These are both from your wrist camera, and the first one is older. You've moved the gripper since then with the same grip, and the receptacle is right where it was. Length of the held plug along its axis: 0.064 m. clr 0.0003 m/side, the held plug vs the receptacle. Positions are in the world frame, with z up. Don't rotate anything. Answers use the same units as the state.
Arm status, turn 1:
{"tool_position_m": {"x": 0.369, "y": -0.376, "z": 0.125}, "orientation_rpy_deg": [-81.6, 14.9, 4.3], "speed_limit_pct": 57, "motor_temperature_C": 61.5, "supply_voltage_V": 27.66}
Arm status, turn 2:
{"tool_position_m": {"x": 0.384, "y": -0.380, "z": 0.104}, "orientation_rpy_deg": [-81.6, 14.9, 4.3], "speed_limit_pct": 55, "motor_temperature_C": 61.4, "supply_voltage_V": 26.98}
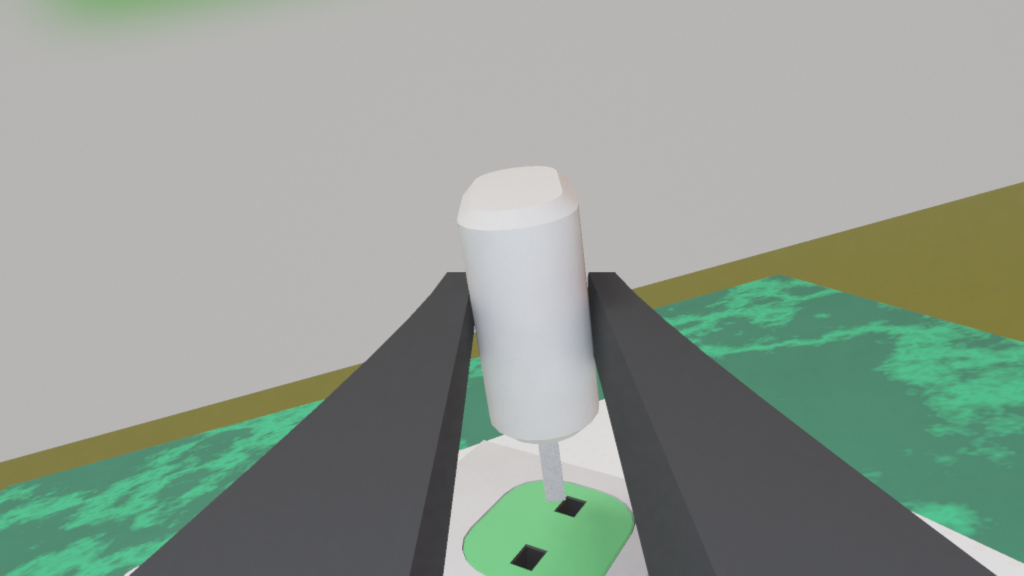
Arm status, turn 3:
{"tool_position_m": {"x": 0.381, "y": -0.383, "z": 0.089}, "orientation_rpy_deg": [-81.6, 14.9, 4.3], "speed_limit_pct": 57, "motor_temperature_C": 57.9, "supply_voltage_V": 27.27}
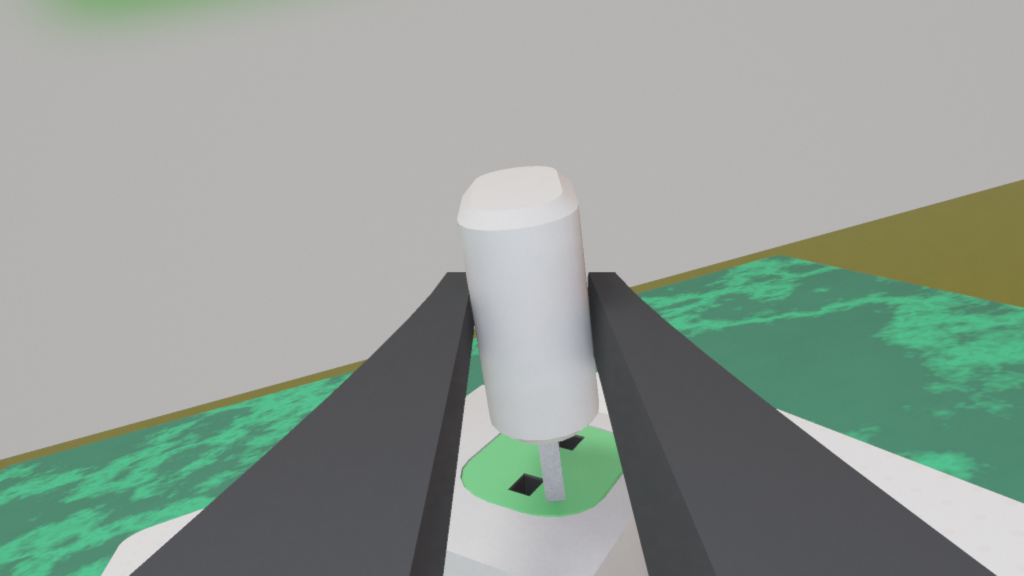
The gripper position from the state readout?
{"x": 0.381, "y": -0.383, "z": 0.089}

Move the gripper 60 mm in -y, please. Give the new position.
{"x": 0.381, "y": -0.443, "z": 0.089}
